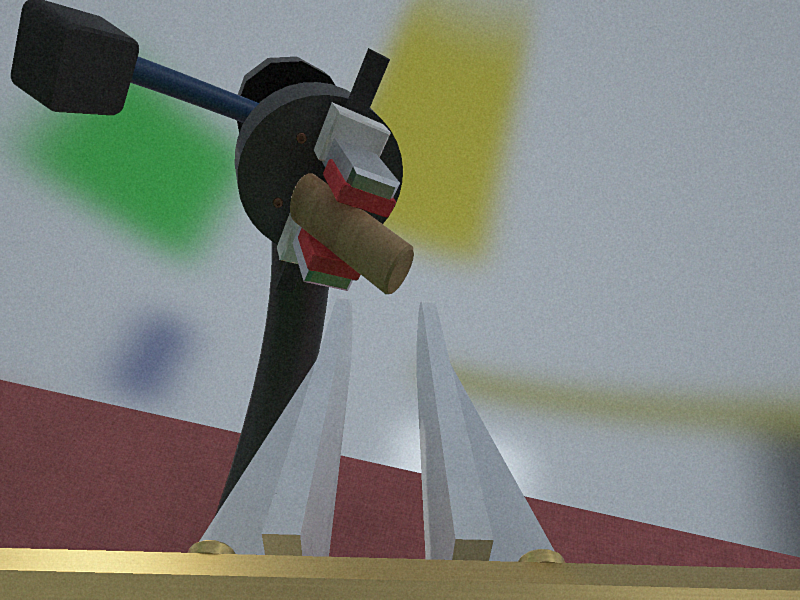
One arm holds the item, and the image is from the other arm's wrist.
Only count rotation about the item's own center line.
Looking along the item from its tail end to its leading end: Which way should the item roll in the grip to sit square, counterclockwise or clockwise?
Counterclockwise
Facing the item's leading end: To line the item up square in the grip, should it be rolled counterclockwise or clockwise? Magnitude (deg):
16 degrees clockwise
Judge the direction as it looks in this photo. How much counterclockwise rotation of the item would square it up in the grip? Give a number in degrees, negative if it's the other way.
-16
